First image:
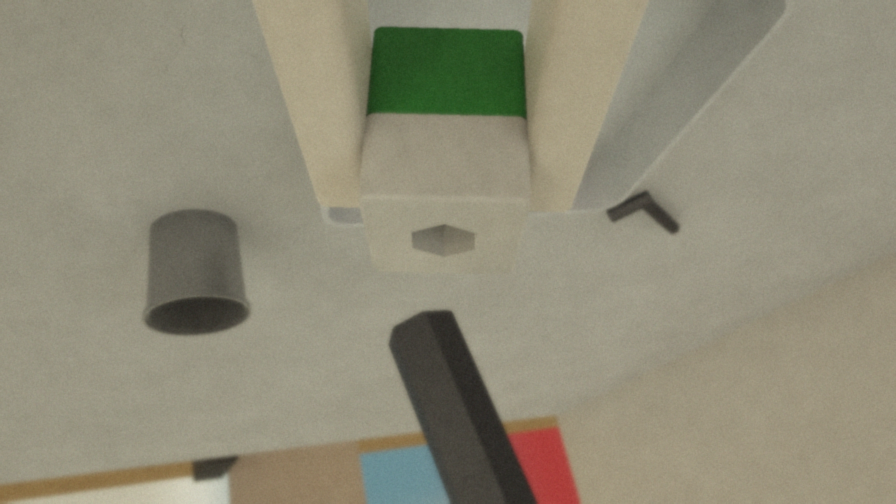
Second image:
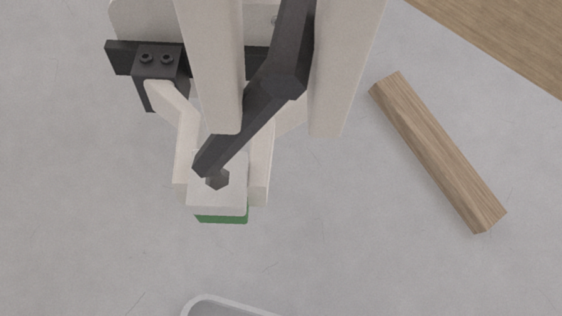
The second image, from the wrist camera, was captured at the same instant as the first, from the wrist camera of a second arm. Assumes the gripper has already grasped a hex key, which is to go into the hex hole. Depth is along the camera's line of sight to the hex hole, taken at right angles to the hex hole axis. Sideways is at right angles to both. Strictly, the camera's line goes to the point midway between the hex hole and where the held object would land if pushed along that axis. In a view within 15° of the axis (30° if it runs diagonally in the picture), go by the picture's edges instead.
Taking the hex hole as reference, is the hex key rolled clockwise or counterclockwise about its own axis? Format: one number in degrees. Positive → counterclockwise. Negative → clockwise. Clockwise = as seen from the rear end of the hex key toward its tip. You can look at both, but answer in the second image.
-10
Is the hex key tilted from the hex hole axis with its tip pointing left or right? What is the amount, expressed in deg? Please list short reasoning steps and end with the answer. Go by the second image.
Tip at (204, 166)
50 mm back along its center line: (276, 81)
If it were straight, that would be at (161, 66)
The difference has a component of 101.9 px right
At about 5.56 px/mm, that's 101.9 / 5.56 = 18.3 mm
Its rear end leans asin(18.3 / 50) = 21° that way, so its tip points left
So: 21 degrees left
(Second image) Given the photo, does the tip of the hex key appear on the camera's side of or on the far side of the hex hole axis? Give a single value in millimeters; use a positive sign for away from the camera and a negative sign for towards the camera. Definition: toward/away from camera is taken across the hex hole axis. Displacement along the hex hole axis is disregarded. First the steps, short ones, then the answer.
The second image: tip at (204, 166), hex hole at (217, 177)
The first image: tip at (418, 324), hex hole at (443, 241)
Let g be the gap along the axis, d the offset away from the second image's camera, and s the offset to the right in the second image
s ≈ -2.3 mm
In the second image it looks 4.5 mm out along the axis: 0.34 g + 0.94 d + 0.03 s = 4.5
In the first image it looks 9.2 mm out along the axis: 0.89 g - 0.4 d - 0.19 s = 9.2
Solving: g = 10.3 mm, d = 1.1 mm
So: 1.1
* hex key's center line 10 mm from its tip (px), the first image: (453, 408)
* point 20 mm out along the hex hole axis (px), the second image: (208, 154)
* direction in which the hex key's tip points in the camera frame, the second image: [-0.43, 0.33, 0.84]
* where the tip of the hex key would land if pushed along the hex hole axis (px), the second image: (209, 177)
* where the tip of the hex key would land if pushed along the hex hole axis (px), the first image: (421, 240)
